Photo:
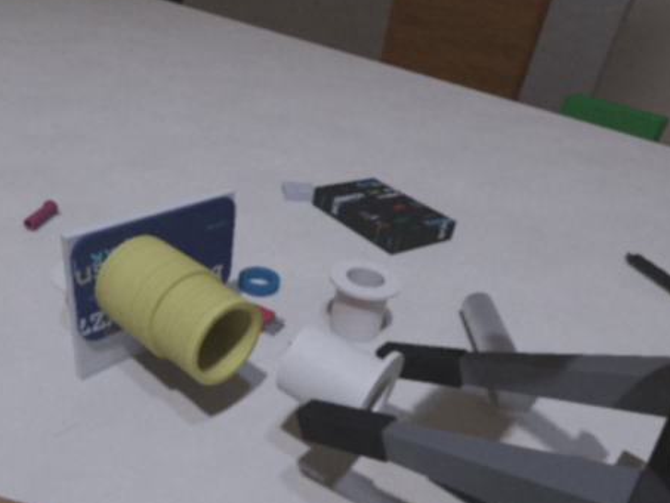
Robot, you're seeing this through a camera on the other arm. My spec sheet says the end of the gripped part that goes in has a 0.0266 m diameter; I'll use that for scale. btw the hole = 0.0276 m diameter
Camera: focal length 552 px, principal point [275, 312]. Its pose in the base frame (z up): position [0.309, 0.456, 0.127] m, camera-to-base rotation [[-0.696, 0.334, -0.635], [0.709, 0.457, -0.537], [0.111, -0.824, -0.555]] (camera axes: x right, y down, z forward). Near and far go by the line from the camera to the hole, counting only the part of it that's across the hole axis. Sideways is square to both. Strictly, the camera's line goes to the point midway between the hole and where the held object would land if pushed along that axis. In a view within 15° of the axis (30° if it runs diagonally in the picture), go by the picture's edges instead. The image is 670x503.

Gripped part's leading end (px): [298, 357]
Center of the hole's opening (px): [228, 344]
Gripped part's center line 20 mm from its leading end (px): [347, 385]
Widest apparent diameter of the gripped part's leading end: 76 px
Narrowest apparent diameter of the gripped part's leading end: 25 px
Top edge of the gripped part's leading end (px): [317, 325]
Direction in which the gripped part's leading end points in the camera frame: [-0.80, -0.45, 0.40]
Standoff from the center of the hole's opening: 23.1 mm
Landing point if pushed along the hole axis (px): [252, 326]
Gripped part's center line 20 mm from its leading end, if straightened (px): [343, 387]
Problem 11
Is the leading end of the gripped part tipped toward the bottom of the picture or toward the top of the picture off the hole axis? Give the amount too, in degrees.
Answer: 3° down
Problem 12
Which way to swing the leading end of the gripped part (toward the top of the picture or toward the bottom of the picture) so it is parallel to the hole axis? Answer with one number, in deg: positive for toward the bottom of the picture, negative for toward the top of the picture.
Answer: -3
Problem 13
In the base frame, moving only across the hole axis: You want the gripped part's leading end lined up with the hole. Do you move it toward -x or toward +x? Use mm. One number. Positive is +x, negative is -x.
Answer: 11.8
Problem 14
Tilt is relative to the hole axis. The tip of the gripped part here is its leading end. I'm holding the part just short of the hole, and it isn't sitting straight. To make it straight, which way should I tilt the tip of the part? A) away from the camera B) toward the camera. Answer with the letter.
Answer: A
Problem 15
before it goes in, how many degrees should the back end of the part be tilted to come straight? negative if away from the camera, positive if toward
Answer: +7°
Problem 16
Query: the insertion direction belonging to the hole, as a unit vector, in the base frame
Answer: [0.02, -1.00, 0.00]
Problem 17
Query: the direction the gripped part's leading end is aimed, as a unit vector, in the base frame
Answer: [0.15, -0.99, 0.05]
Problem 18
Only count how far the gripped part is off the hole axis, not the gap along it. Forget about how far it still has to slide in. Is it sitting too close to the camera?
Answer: No
